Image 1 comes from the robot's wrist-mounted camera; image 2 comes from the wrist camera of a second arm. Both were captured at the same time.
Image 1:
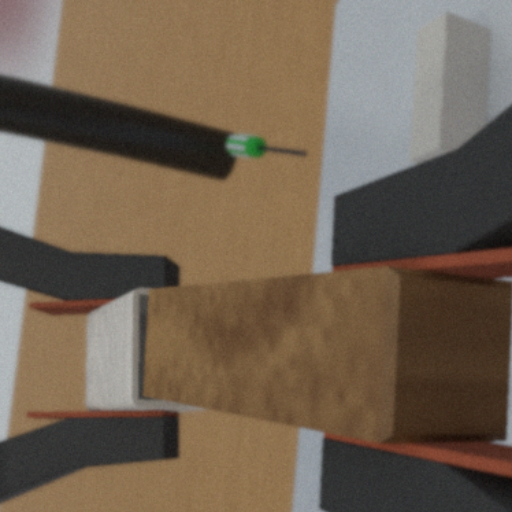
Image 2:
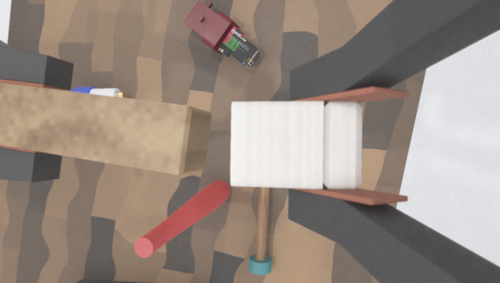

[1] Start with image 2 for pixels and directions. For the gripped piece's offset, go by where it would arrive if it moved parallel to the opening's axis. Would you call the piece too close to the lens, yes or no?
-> Yes
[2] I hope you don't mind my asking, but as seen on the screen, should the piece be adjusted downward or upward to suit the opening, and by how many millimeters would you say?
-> Downward, 1 mm
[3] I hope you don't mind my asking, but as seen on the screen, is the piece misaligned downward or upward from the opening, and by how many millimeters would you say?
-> Upward, 1 mm
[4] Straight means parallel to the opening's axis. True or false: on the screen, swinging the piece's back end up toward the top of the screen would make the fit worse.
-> True
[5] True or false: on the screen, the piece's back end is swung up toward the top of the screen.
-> True
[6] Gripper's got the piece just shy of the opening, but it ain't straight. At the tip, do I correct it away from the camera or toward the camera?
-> Away
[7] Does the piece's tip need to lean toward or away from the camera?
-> It needs to lean away from the camera.
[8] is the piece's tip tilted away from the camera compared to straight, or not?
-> no
